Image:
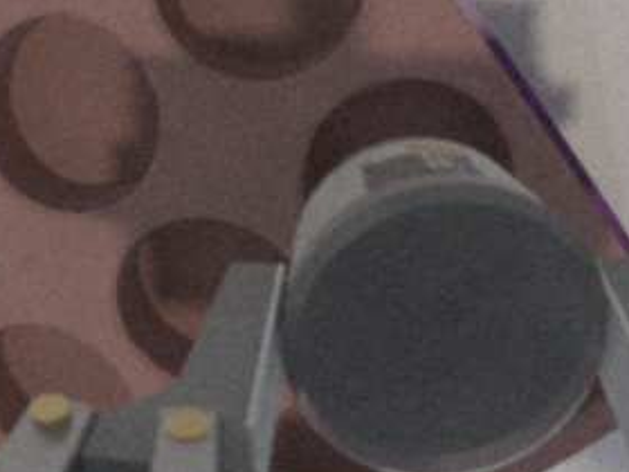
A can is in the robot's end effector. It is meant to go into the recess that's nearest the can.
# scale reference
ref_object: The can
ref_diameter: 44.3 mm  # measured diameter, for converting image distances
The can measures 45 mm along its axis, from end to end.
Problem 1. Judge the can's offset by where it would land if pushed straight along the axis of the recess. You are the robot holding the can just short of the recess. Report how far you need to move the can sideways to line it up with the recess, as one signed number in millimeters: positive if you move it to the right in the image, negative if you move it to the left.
+1 mm
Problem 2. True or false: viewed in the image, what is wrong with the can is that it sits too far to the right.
False
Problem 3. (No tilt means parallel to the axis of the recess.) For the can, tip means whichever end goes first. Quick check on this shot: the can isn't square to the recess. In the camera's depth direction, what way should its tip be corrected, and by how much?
Toward the camera, 6.4°
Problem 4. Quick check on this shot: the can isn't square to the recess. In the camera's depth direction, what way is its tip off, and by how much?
Away from the camera, 6.4°
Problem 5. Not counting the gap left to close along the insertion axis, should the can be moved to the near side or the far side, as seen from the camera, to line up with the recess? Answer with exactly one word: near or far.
near
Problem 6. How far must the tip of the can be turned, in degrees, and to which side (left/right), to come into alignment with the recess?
3.9 degrees, right
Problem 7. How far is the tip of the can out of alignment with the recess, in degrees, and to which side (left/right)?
3.9 degrees, left
